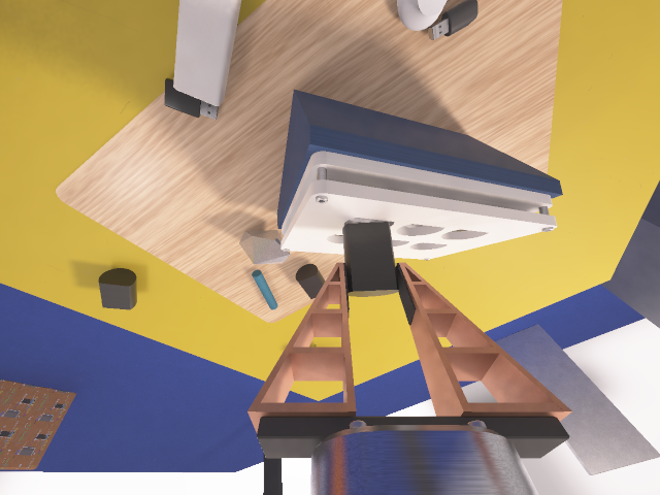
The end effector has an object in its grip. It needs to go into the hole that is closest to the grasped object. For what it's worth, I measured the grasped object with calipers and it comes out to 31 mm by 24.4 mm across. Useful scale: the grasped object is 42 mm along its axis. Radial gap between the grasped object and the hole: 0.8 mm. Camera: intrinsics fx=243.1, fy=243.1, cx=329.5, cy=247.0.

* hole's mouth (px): [368, 224]
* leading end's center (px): [365, 228]
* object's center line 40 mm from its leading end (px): [372, 289]
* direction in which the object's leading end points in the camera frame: [-0.04, -0.94, 0.33]
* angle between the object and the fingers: 36°
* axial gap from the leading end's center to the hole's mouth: 2.7 mm
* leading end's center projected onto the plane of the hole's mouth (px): [365, 224]

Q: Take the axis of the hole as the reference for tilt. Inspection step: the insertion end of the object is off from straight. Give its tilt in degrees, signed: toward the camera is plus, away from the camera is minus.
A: -6°

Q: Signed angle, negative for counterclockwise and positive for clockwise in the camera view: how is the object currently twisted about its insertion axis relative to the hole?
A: -18°

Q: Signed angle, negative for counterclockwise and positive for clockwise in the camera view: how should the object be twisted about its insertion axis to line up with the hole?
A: 18°
